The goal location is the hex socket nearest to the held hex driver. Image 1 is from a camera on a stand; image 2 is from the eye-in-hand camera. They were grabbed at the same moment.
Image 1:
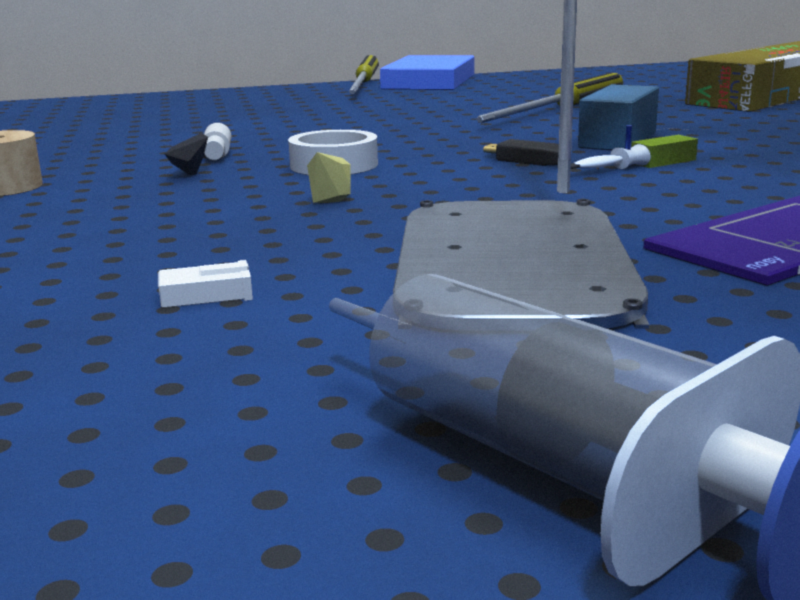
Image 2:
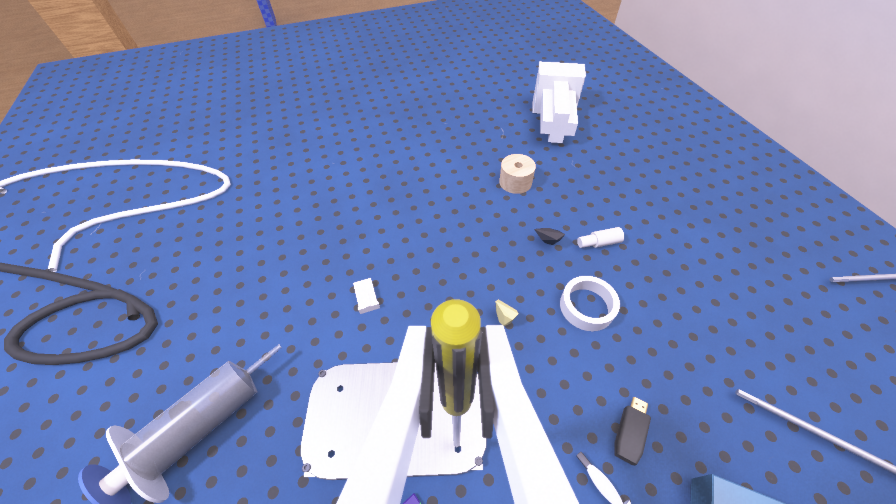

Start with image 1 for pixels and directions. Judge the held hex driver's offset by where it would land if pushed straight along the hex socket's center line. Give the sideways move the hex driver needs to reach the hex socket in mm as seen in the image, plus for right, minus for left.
+1.4 mm
